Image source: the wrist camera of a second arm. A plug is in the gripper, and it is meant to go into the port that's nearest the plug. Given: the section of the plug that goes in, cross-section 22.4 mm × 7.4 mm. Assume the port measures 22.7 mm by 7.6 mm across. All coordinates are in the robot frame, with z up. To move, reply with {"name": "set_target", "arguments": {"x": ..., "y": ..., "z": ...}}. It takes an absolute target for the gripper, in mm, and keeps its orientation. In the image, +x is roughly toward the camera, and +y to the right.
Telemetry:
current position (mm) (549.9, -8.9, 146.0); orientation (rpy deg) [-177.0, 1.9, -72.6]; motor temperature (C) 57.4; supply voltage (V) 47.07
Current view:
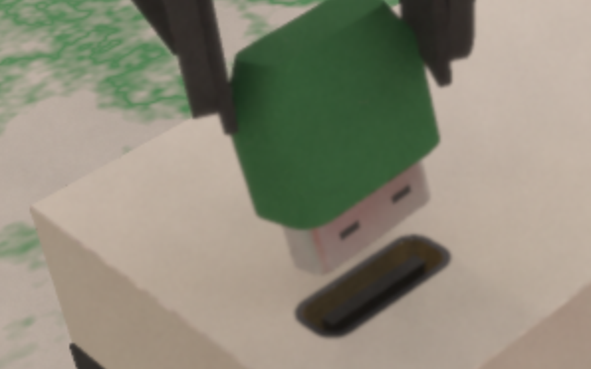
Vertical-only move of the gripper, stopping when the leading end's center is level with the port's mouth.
{"name": "set_target", "arguments": {"x": 549.9, "y": -8.9, "z": 139.8}}
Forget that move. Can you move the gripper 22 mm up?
{"name": "set_target", "arguments": {"x": 549.9, "y": -8.9, "z": 168.0}}
